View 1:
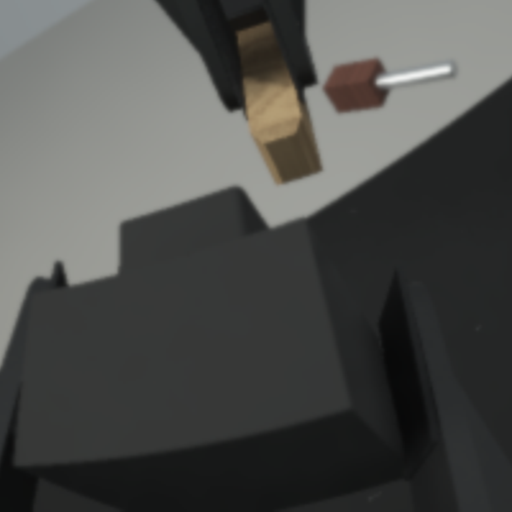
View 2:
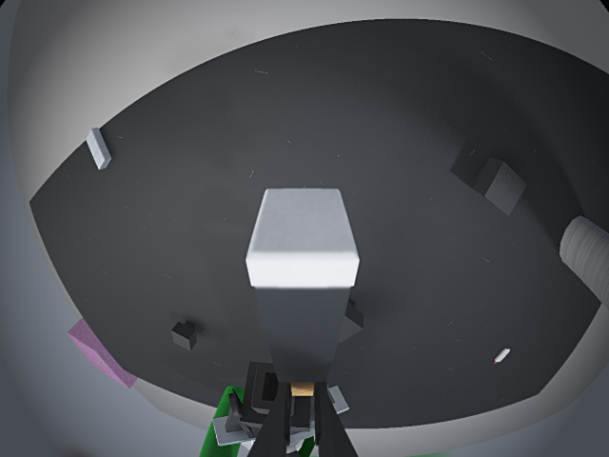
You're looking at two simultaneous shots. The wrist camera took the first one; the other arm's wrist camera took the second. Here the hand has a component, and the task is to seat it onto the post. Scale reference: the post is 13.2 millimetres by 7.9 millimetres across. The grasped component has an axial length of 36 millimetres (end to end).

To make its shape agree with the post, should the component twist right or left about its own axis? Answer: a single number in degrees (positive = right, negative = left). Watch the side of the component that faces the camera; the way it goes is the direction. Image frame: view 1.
3

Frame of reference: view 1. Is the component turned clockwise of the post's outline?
No.

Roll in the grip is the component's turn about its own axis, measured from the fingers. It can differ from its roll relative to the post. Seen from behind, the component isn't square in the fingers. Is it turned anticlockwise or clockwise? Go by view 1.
anticlockwise

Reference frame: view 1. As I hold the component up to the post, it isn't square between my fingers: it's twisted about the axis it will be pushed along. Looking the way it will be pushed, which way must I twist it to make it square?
Clockwise

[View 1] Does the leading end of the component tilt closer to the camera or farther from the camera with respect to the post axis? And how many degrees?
0°

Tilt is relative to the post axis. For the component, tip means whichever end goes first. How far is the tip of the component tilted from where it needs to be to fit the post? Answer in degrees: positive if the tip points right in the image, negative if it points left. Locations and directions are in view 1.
-2°

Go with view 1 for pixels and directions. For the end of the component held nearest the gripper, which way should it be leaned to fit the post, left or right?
left

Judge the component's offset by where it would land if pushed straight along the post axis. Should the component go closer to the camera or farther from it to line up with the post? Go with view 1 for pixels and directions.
Closer

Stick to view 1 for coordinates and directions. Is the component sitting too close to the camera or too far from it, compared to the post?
Too far
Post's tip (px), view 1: x=289, y=159
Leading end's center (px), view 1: x=212, y=248
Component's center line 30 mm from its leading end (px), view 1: x=234, y=442
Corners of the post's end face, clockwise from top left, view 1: x=263, y=143, x=295, y=133, x=313, y=175, x=283, y=184
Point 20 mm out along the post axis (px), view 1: x=309, y=267
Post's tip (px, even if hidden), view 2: x=302, y=381
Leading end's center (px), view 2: x=273, y=386
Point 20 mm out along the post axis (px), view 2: x=302, y=393
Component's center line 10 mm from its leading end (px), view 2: x=276, y=392
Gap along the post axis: 11.9 mm
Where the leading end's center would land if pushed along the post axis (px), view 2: x=270, y=378
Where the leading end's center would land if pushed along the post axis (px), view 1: x=209, y=187
